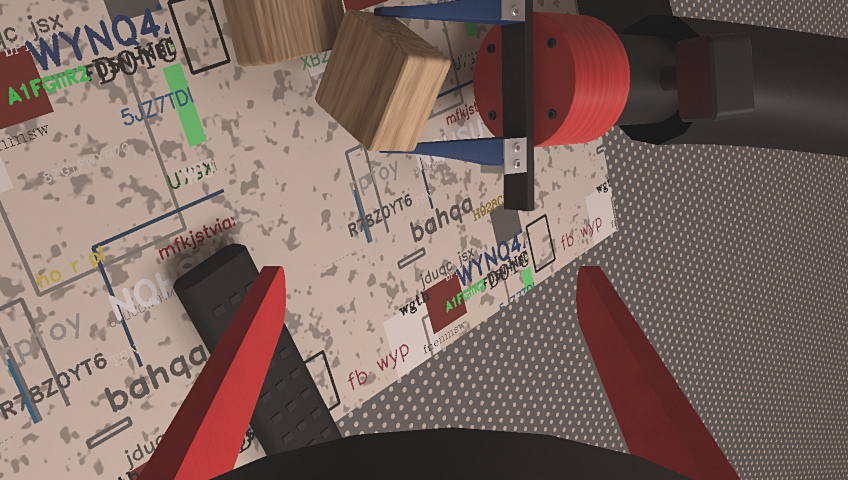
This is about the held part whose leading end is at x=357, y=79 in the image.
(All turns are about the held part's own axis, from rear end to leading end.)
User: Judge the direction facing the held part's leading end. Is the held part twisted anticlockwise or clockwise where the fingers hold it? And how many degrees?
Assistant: 30.7° clockwise
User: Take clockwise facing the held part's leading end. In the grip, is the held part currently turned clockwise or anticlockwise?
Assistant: Clockwise
